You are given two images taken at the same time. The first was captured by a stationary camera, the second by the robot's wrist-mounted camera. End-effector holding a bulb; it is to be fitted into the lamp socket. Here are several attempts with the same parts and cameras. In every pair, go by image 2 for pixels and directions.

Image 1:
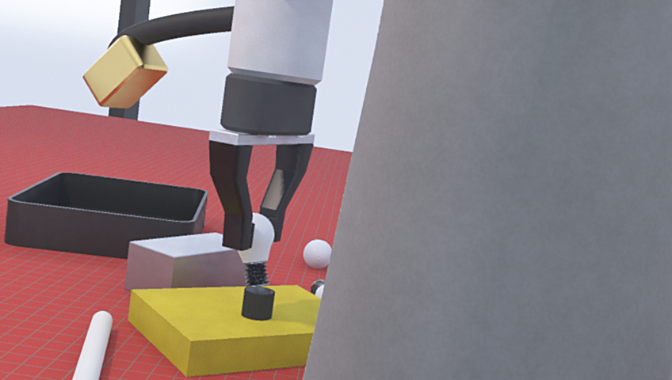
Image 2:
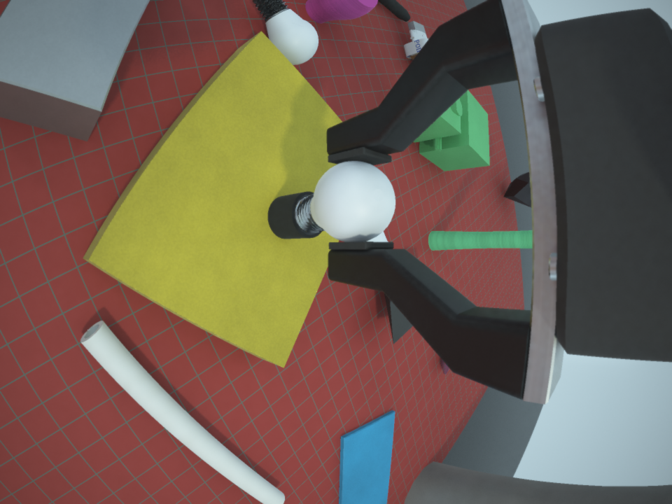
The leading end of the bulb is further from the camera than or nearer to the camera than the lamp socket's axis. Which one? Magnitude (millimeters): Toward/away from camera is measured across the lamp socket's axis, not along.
2 mm nearer
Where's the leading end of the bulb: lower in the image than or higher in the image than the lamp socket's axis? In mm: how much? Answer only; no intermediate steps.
0 mm
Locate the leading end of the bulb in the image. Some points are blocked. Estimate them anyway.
(311, 214)
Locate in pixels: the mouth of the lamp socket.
(309, 214)
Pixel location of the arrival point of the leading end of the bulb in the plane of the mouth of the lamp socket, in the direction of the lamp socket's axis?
(306, 215)
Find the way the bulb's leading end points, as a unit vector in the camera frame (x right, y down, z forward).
[-0.48, 0.04, 0.88]
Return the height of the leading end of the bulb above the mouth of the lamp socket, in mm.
2

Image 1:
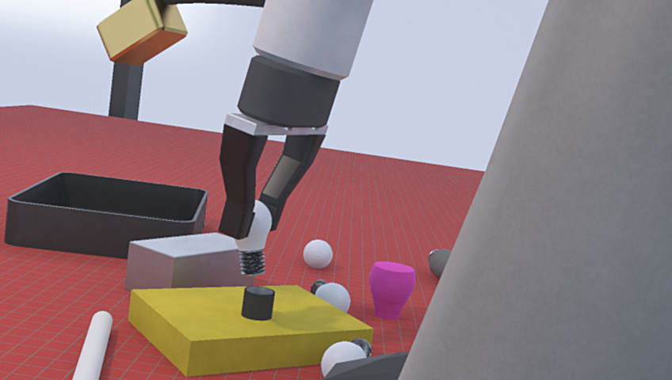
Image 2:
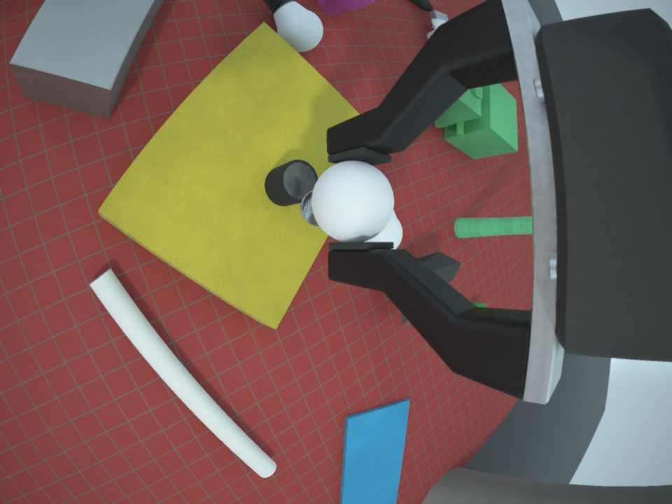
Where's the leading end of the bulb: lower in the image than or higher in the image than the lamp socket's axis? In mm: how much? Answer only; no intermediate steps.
12 mm lower
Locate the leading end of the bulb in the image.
(317, 207)
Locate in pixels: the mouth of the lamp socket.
(300, 180)
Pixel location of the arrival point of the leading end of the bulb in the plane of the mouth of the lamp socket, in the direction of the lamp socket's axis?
(301, 210)
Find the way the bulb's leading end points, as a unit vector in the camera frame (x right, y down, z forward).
[-0.38, -0.05, 0.92]
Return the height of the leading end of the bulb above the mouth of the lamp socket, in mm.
12

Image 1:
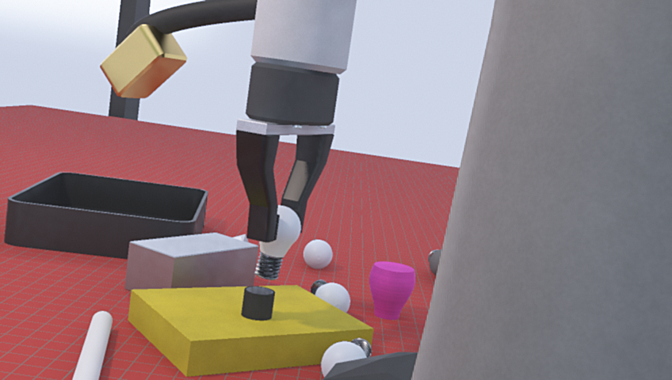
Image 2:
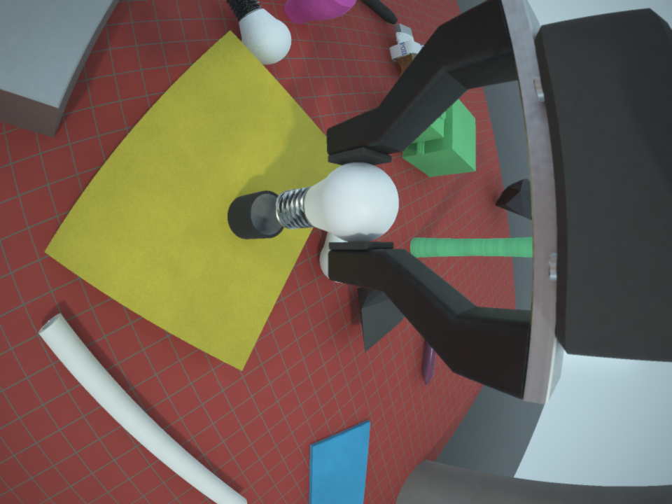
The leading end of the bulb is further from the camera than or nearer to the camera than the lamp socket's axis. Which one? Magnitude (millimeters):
2 mm further
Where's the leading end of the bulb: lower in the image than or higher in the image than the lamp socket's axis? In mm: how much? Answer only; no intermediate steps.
1 mm higher
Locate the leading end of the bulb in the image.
(287, 209)
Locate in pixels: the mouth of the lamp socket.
(268, 214)
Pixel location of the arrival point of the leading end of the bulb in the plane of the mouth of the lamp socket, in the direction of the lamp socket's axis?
(272, 211)
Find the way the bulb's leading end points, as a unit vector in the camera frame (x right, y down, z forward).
[-0.79, 0.00, 0.61]
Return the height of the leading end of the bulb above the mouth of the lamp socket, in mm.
9

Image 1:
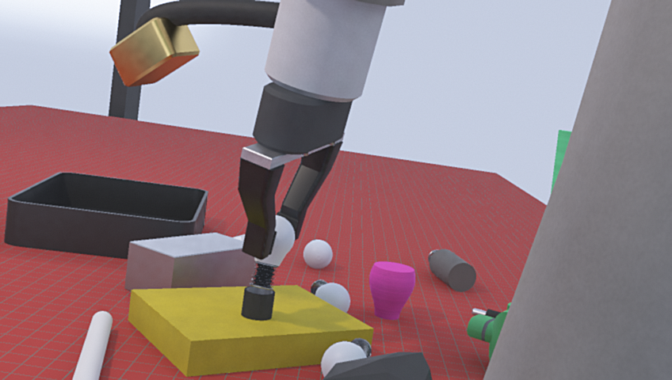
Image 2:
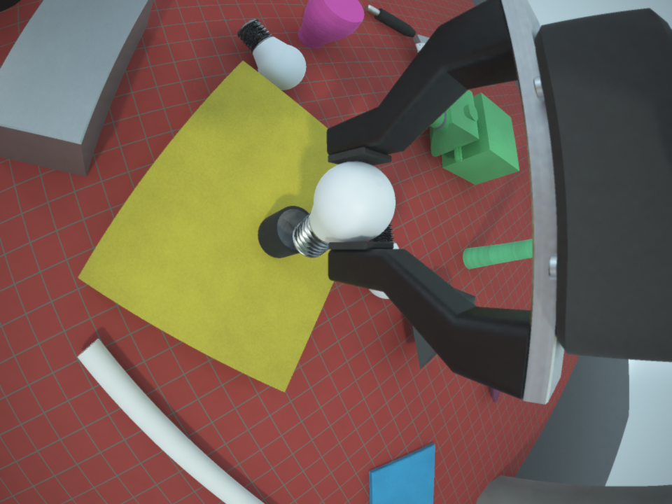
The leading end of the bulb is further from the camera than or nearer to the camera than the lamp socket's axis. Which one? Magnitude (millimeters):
1 mm further
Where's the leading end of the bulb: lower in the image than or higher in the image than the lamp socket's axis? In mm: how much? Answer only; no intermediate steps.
6 mm lower
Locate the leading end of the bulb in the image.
(308, 240)
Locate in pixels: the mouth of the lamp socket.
(295, 229)
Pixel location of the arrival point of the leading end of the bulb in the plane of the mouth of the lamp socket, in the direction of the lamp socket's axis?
(304, 242)
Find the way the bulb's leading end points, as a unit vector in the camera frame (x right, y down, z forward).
[-0.51, 0.37, 0.78]
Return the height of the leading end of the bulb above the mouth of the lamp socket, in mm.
3

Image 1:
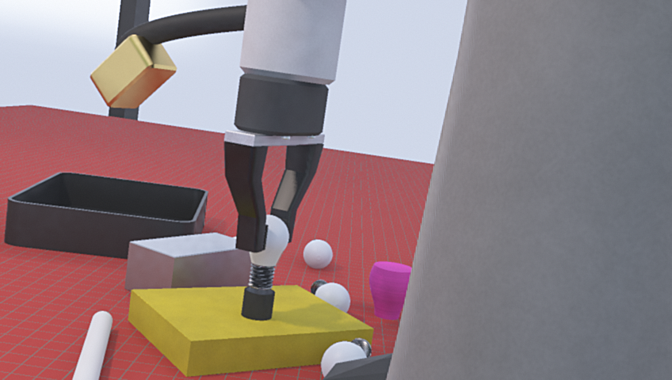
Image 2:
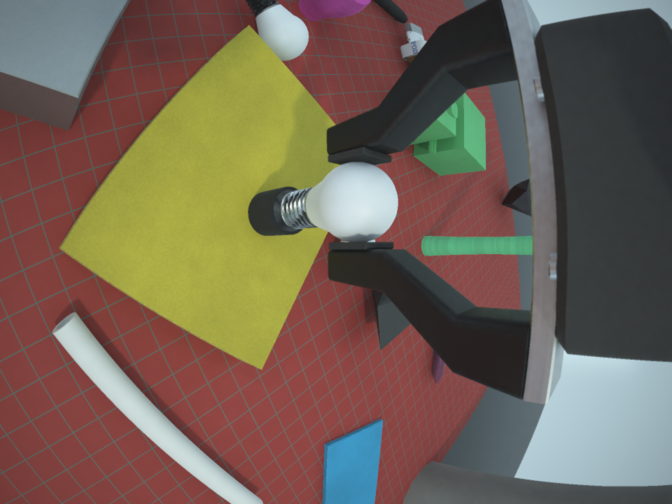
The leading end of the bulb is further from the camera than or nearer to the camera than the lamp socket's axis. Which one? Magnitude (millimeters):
0 mm
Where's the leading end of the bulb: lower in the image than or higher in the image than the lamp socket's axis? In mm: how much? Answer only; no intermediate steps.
0 mm
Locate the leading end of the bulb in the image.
(294, 210)
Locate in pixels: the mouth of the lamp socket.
(290, 210)
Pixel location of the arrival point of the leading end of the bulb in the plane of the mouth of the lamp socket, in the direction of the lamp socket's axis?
(290, 210)
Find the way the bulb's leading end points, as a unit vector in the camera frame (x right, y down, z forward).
[-0.71, 0.00, 0.71]
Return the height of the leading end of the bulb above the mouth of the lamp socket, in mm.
2

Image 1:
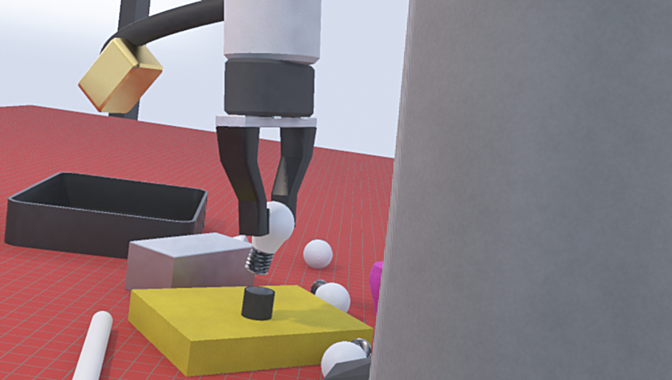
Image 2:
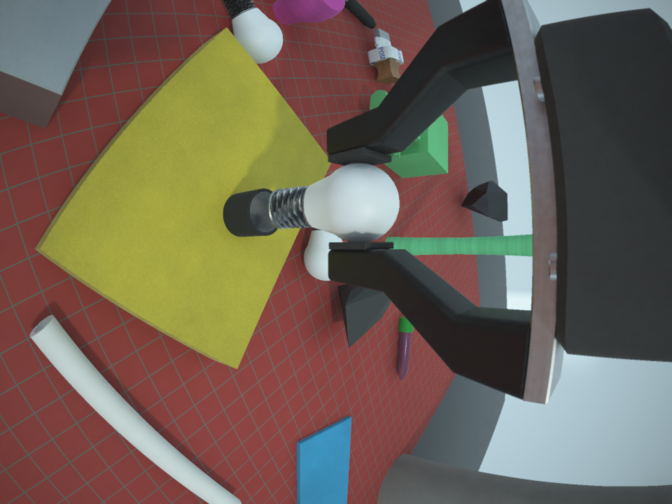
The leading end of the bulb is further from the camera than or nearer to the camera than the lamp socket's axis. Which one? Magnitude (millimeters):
4 mm nearer
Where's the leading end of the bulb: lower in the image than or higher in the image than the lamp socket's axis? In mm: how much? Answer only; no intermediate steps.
1 mm higher
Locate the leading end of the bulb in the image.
(278, 209)
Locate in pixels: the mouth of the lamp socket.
(265, 212)
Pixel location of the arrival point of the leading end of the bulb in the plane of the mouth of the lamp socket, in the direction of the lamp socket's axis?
(257, 211)
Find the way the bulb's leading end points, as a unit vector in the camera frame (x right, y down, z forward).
[-0.90, 0.01, 0.44]
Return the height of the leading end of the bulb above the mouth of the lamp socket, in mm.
11
